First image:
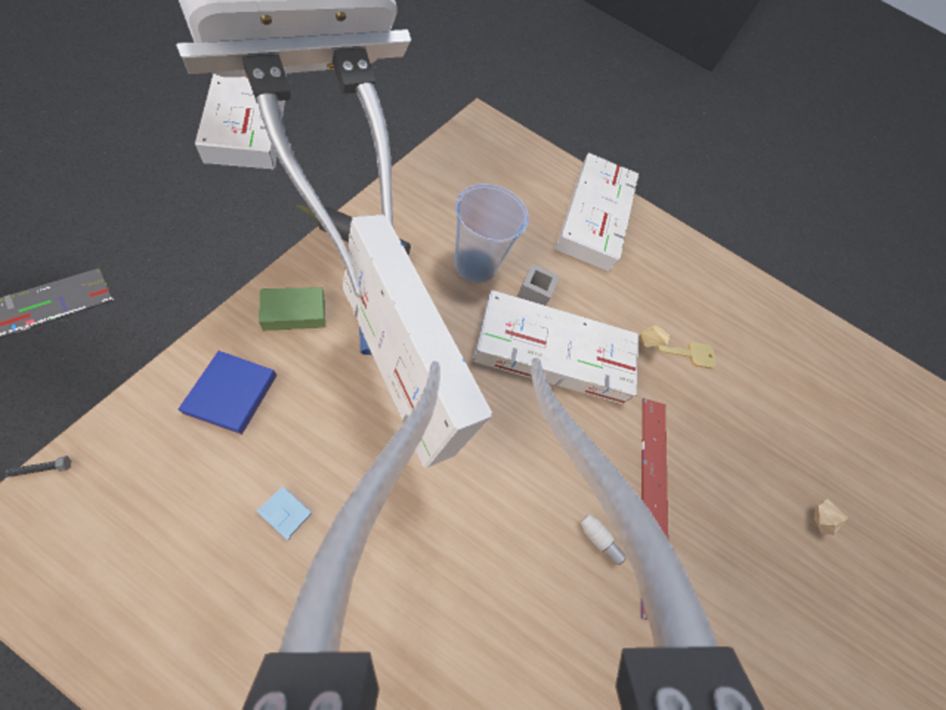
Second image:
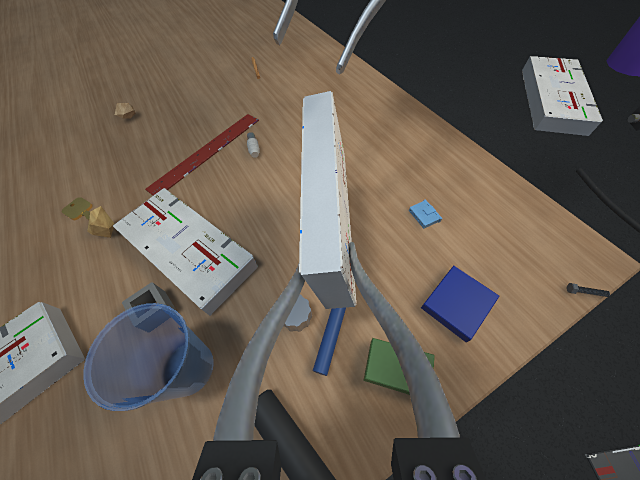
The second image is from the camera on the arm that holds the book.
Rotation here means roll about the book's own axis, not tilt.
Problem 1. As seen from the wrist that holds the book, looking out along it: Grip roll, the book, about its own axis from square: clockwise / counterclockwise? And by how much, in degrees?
counterclockwise, 10°
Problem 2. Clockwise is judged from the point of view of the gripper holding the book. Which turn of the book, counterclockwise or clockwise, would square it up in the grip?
clockwise
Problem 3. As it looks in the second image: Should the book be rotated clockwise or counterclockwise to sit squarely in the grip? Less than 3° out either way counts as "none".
clockwise
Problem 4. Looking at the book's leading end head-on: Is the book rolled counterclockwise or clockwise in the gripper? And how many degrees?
clockwise, 10°
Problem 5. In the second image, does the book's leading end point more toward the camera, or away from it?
away
